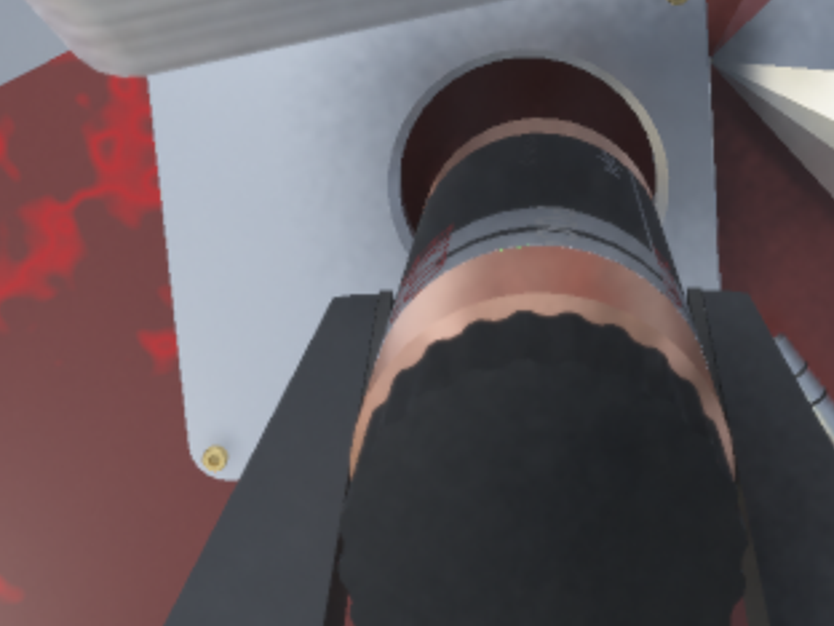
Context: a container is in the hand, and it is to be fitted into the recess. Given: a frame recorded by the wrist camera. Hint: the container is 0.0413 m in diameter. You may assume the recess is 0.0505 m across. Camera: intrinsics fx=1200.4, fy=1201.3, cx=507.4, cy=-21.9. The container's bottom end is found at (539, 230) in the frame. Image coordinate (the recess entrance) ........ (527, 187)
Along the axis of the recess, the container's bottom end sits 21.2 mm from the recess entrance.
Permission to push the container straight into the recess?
Yes. It's lined up and straight, so guide it straight in.
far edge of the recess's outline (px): (528, 311)
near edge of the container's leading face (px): (539, 126)
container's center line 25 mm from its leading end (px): (540, 281)
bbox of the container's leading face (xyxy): [434, 127, 645, 331]
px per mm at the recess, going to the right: 5.2
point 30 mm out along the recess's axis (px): (527, 240)
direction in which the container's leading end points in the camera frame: [0.02, -0.11, 0.99]
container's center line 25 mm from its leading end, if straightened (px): (540, 284)
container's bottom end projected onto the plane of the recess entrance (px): (539, 193)
